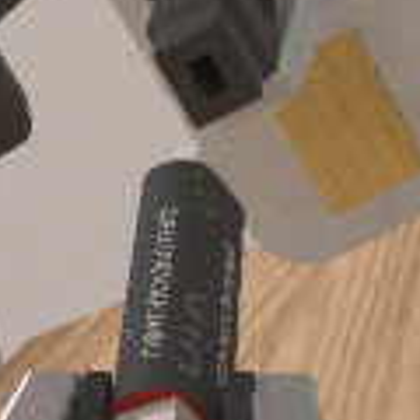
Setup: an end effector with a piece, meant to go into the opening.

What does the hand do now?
Swing the piece's rear end 20° closer to the camera, pivoting on its tip. Then slide it straight in.
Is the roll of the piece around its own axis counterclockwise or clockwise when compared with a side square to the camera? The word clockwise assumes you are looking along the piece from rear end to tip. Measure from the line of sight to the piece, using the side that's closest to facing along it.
Counterclockwise
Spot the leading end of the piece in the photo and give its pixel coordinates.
(198, 156)
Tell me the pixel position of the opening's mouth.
(207, 76)
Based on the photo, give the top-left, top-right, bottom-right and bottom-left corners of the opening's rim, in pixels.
(184, 64), (208, 51), (230, 88), (206, 100)
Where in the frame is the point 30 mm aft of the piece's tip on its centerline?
(173, 400)
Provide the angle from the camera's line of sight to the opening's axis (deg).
24°
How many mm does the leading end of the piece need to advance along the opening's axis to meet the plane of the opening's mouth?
23 mm
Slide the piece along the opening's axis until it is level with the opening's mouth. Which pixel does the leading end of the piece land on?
(206, 75)
